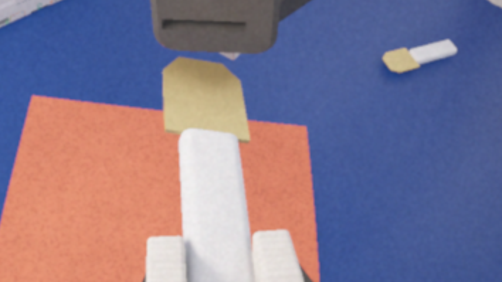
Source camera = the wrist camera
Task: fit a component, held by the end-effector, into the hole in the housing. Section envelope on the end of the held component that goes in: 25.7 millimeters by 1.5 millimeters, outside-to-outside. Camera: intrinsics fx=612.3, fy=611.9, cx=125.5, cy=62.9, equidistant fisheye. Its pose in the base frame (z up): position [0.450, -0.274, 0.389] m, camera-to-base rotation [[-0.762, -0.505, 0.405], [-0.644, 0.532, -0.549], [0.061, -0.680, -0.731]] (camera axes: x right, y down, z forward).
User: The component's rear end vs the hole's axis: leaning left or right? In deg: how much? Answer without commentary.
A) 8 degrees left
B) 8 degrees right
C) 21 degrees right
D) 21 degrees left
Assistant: B
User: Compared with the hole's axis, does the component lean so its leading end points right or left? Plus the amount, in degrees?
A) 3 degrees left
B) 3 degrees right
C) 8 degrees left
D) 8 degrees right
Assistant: C
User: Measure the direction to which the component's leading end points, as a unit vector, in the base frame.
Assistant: [0.62, -0.78, -0.13]
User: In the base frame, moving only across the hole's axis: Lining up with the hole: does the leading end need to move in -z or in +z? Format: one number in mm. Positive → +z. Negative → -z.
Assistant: 4.9
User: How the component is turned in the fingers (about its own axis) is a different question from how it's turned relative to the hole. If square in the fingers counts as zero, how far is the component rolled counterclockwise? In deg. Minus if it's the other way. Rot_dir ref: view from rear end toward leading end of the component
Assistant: -15
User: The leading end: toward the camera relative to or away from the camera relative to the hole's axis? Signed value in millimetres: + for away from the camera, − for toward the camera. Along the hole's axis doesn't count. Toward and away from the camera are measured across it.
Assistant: 4.9
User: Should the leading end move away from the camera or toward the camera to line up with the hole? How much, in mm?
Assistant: 4.9 mm toward
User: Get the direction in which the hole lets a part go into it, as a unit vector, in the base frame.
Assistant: [0.51, -0.86, -0.03]
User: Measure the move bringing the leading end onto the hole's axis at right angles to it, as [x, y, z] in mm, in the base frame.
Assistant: [0.5, 0.2, 4.9]
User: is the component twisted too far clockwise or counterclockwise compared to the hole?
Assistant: clockwise
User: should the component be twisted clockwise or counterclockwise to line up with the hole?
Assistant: counterclockwise
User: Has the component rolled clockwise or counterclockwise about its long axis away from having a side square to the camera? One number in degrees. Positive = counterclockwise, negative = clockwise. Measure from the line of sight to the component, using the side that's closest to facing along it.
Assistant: -19
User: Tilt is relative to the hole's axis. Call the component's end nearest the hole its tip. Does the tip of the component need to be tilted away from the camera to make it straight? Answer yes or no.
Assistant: no
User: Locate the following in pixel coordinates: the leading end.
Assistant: [200, 61]
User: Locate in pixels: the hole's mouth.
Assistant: [203, 25]
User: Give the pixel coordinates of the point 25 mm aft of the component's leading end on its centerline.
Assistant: [205, 113]
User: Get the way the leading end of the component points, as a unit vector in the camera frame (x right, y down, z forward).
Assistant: [0.02, -0.64, 0.77]
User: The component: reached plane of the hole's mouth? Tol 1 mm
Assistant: No
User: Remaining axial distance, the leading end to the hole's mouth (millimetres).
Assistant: 12.3 mm
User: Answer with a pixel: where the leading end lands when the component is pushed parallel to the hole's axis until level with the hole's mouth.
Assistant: [202, 36]
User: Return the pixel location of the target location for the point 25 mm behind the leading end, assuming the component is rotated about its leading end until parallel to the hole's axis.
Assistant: [193, 117]
